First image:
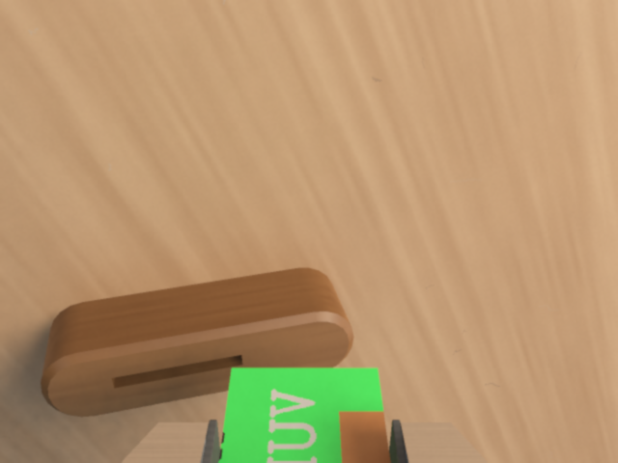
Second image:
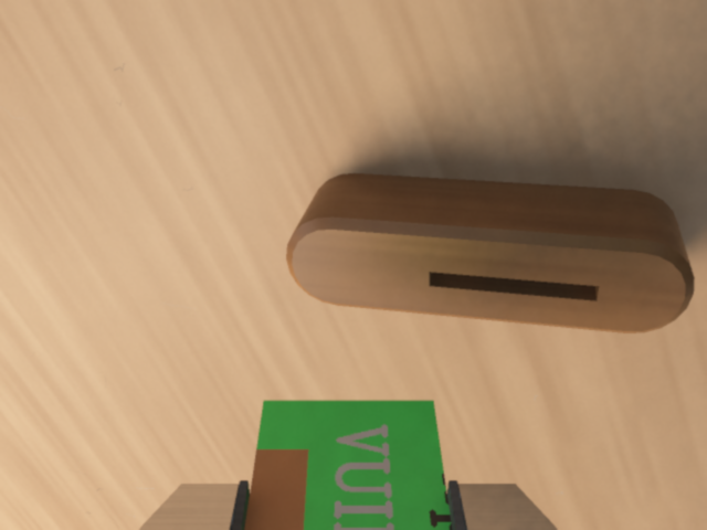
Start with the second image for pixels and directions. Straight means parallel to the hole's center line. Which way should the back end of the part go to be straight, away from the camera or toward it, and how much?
Away from the camera, 2 degrees.
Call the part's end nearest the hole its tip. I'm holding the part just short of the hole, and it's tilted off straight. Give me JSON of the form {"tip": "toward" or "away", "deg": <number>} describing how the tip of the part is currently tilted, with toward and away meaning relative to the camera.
{"tip": "away", "deg": 2}
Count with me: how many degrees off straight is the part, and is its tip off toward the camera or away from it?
2 degrees, away from the camera.
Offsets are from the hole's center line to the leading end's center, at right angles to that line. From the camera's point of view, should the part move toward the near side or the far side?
Toward the near side.
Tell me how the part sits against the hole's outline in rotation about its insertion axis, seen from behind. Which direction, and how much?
Clockwise, 2 degrees
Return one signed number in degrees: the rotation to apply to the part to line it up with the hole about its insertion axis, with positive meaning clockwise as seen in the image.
-2
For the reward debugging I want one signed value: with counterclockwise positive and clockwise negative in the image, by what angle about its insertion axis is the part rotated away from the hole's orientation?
-2°
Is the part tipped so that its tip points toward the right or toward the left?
Its tip points toward the left.
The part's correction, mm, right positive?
19 mm
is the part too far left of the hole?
yes
